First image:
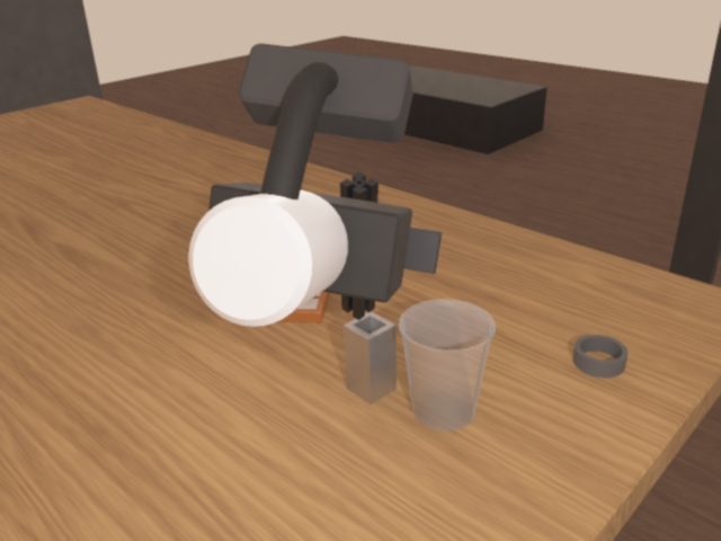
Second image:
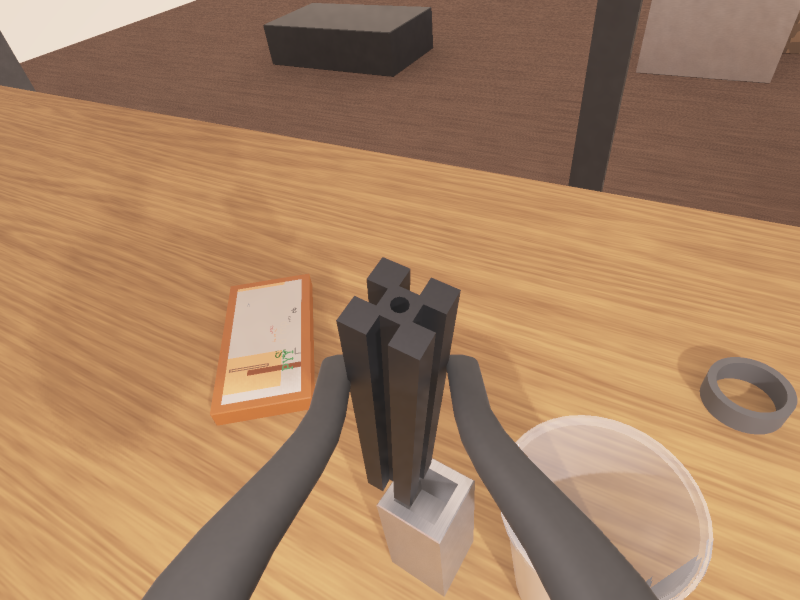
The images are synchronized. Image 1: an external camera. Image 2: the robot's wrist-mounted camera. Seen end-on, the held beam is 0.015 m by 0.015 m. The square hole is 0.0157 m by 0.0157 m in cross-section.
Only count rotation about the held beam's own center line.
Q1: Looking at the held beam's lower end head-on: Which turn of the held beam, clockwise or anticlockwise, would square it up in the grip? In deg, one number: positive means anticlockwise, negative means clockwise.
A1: -29

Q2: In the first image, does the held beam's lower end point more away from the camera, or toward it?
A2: away

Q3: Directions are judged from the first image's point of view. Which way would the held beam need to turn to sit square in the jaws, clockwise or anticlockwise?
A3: anticlockwise
